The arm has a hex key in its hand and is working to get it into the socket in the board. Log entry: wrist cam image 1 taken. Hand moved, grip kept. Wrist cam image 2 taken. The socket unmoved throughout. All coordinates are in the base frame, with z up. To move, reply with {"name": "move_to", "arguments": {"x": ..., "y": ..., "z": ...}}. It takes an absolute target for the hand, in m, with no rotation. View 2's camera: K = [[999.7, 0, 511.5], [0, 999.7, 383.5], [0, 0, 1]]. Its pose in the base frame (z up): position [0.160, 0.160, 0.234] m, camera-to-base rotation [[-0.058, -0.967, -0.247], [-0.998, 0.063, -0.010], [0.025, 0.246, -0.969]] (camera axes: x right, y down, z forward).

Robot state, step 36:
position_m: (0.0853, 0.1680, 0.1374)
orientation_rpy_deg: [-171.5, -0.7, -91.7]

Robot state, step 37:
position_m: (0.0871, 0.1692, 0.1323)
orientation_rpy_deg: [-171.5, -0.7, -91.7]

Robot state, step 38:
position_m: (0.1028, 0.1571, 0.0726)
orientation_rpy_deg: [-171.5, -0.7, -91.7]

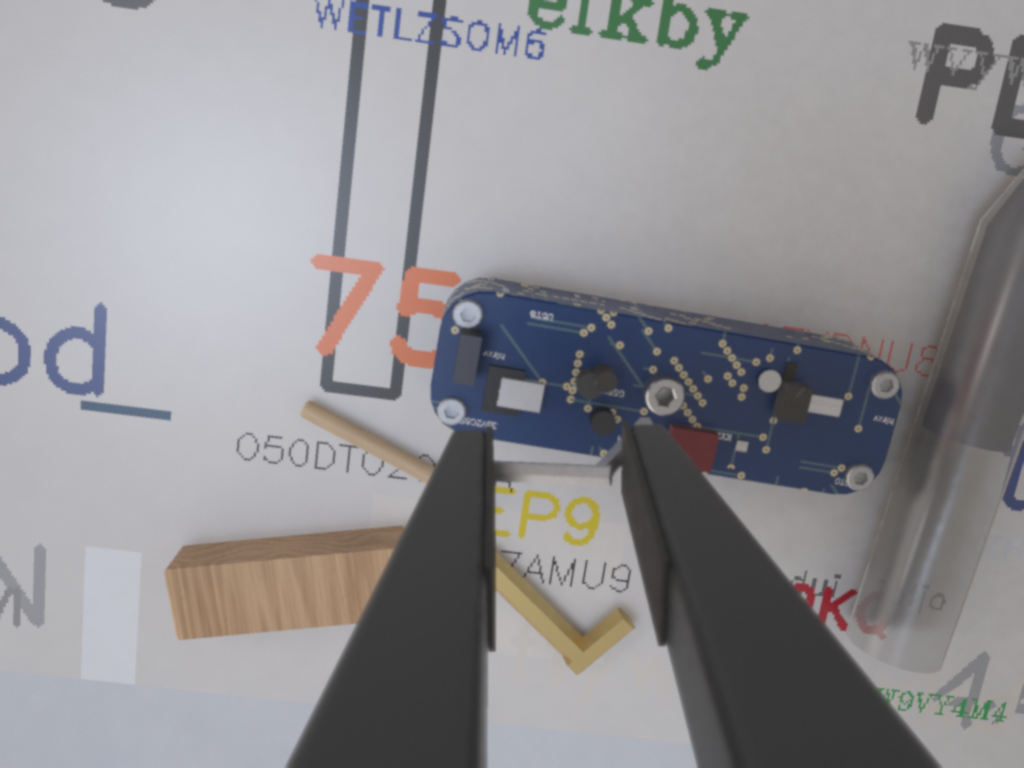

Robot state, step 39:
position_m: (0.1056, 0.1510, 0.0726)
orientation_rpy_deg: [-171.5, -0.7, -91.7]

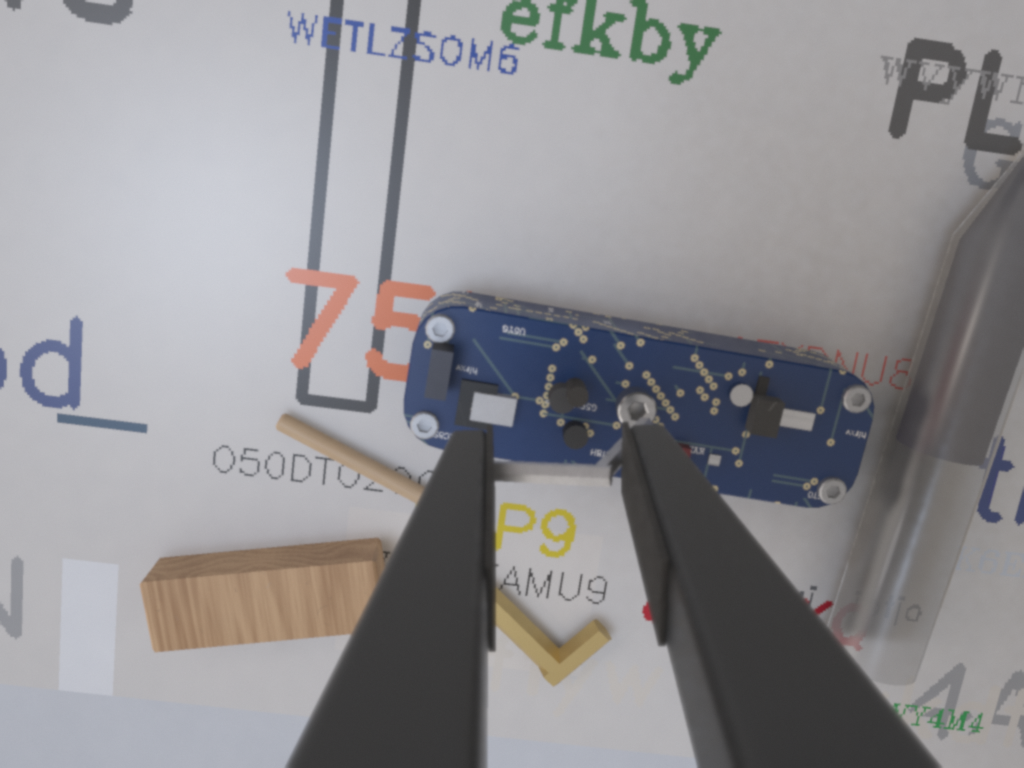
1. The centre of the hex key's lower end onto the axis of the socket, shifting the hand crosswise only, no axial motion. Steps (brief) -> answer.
Now at (0.1056, 0.1510, 0.0726)
Move by (0.0000, 0.0001, 0.0000)
x: 0.1056 + 0.0000 = 0.1056
y: 0.1510 + 0.0001 = 0.1511
z: 0.0726 + 0.0000 = 0.0726
So: {"name": "move_to", "arguments": {"x": 0.1056, "y": 0.1511, "z": 0.0726}}
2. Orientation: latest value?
[-171.5, -0.7, -91.7]
